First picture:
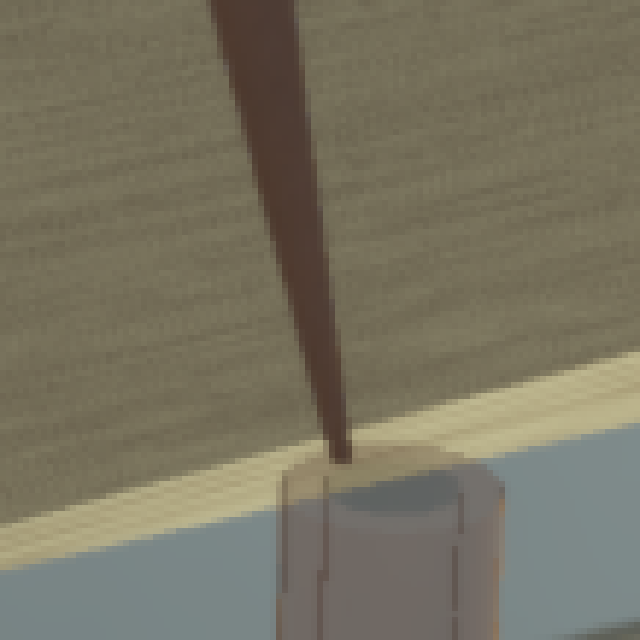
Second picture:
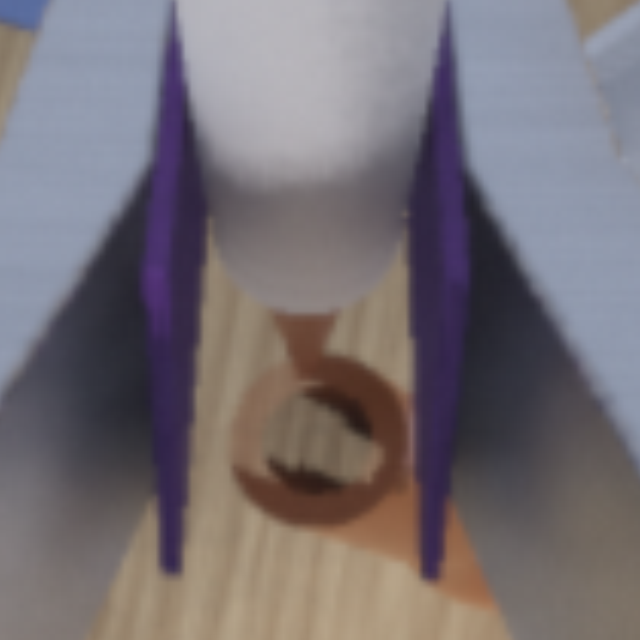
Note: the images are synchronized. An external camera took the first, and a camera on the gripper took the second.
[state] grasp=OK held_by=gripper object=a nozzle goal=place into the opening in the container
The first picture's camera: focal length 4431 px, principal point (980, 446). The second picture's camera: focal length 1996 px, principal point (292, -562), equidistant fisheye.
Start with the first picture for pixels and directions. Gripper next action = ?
Swing the nozzle's tail end 12° to the right and 10° nearer to the camera, pivoting on its tip. Move the nozzle 3.8 mm to the right and 4.6 mm further from the camera. Then slide it straight in.
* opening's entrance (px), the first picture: (392, 487)
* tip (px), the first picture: (342, 461)
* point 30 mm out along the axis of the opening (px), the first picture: (405, 112)
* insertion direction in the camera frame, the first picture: [-0.08, 0.92, 0.39]
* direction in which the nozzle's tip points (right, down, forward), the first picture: [0.15, 0.96, 0.25]
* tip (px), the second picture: (304, 371)
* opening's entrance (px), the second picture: (317, 440)
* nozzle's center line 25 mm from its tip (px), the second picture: (305, 312)
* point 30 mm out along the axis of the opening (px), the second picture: (213, 388)
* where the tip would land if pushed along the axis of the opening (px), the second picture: (316, 378)
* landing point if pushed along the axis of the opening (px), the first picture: (340, 510)
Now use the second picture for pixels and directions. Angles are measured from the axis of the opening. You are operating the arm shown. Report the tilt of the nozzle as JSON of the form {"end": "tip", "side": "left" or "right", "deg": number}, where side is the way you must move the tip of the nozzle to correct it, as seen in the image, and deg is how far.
{"end": "tip", "side": "right", "deg": 16}
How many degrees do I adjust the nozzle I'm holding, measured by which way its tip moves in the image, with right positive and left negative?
16°
